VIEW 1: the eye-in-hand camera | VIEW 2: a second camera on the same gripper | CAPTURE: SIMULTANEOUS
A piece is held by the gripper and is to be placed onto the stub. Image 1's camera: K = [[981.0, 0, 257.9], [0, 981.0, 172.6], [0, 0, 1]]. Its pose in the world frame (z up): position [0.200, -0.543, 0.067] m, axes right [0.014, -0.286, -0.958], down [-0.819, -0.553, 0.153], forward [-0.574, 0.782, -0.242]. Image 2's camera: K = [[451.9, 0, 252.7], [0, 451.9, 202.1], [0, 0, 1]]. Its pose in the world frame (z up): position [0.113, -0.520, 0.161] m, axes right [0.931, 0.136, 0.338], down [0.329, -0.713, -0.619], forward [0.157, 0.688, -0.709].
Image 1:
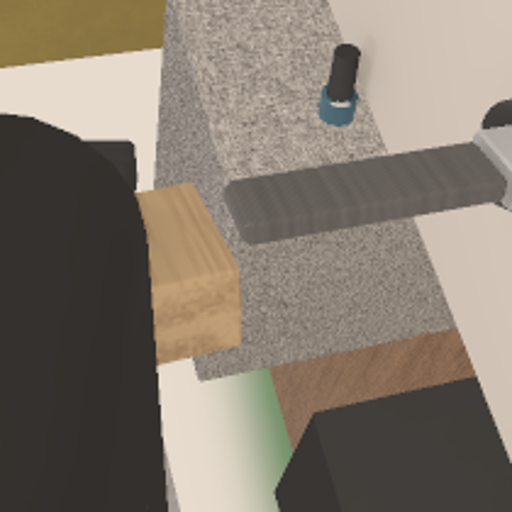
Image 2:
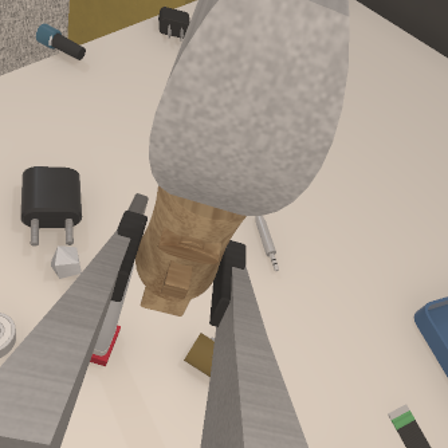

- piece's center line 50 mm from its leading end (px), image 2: (213, 173)
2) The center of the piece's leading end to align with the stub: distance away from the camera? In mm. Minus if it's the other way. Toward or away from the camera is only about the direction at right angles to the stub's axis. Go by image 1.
+36.4
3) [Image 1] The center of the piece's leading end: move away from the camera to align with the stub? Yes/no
yes
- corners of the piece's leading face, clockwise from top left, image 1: (192, 179), (240, 269), (242, 348), (196, 253)
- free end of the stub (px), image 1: (233, 213)
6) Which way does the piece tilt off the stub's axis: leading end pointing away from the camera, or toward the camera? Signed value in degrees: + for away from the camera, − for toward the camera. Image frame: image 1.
+2
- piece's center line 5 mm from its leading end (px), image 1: (179, 268)
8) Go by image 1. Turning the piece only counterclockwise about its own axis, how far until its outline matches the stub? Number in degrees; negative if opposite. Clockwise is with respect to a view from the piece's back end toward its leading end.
-4
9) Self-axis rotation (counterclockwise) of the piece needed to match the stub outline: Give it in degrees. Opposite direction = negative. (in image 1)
-4
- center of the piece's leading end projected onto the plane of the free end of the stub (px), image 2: (161, 298)
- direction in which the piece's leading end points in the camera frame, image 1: [0.94, -0.18, 0.27]
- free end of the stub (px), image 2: (137, 205)
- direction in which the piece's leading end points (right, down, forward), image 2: [-0.33, 0.59, 0.74]
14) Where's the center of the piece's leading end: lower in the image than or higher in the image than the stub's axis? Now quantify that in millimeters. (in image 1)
lower, 6.3 mm
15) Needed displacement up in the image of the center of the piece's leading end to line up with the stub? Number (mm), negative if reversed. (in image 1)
+6.3
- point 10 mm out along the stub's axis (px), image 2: (141, 187)
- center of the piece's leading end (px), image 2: (169, 280)
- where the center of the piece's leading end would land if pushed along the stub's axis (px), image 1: (297, 245)
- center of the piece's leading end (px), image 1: (216, 260)
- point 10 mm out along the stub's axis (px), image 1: (175, 223)
